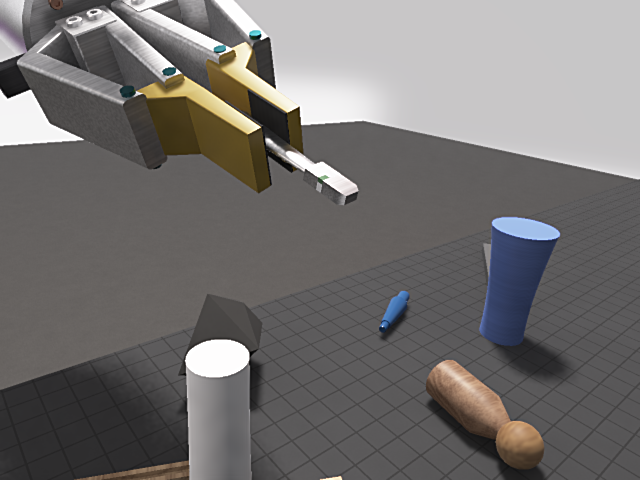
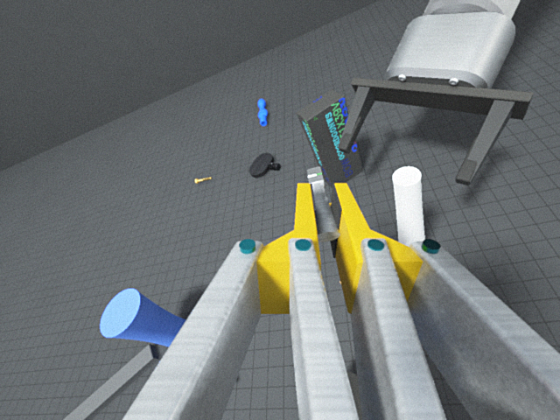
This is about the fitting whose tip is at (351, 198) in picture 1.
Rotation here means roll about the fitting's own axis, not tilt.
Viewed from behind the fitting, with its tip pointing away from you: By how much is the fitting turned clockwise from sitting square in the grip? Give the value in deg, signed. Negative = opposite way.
-15
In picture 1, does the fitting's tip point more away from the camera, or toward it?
toward
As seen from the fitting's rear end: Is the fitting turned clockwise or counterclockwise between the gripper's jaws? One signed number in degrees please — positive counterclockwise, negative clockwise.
15
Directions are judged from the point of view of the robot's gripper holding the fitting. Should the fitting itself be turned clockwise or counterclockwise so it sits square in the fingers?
clockwise
